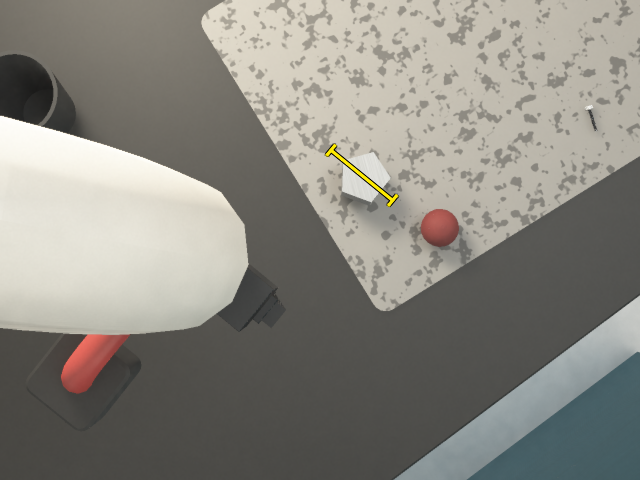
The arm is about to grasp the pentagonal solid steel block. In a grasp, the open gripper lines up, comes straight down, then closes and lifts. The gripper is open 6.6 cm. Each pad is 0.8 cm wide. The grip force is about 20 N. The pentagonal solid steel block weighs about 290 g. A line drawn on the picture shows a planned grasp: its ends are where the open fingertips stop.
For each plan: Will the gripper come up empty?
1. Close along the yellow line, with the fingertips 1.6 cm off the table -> No.
